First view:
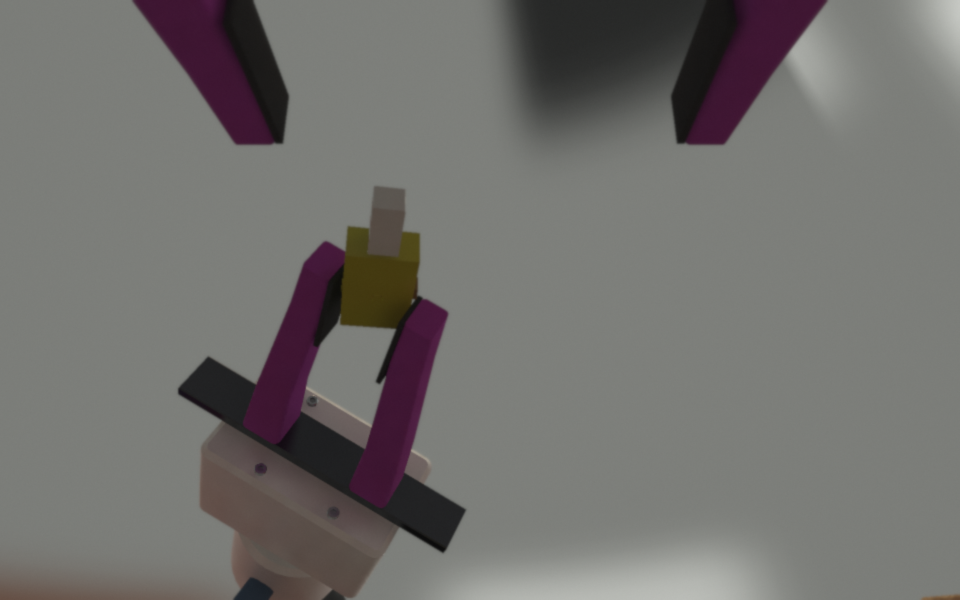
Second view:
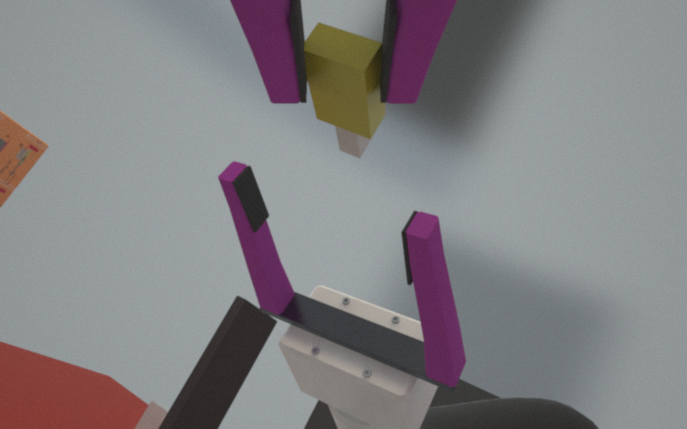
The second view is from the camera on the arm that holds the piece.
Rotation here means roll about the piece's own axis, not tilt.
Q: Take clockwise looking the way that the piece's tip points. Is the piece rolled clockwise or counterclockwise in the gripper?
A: clockwise
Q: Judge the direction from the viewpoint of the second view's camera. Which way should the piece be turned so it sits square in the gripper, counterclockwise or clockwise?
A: counterclockwise
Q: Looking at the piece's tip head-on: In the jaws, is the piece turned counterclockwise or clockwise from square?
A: counterclockwise
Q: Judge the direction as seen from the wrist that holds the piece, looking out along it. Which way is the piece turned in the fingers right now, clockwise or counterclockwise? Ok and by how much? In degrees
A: clockwise, 28.0 deg
